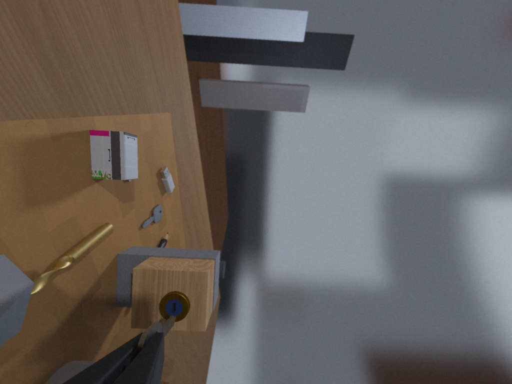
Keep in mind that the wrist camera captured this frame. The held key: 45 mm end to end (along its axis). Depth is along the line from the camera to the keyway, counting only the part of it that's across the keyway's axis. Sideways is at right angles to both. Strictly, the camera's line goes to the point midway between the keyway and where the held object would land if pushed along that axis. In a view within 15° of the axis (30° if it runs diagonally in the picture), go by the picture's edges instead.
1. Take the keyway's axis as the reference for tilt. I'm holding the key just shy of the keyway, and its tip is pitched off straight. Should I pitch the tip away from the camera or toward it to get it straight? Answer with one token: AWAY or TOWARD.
TOWARD

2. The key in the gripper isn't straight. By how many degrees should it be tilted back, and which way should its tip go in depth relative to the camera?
9°, tip toward the camera

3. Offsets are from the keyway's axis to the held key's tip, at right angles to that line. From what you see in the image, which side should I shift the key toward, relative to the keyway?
The left
